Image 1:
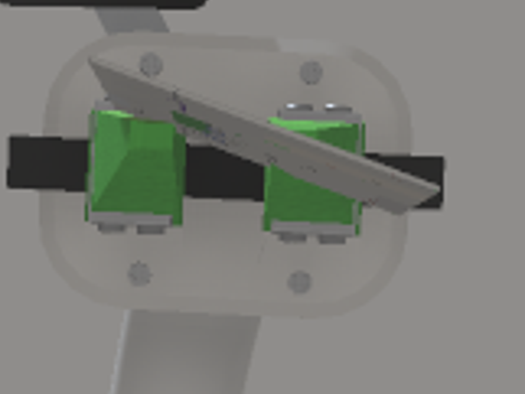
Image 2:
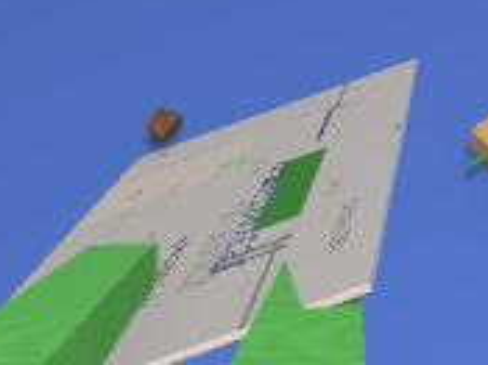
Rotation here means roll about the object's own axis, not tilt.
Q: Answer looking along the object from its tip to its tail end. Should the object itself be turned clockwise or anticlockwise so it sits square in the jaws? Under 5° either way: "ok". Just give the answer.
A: Anticlockwise

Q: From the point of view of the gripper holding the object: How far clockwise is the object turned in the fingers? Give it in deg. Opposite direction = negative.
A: -18

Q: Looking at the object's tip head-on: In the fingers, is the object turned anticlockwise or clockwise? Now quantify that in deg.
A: 18° clockwise

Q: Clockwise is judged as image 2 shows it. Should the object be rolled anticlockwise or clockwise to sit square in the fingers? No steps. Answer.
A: Clockwise
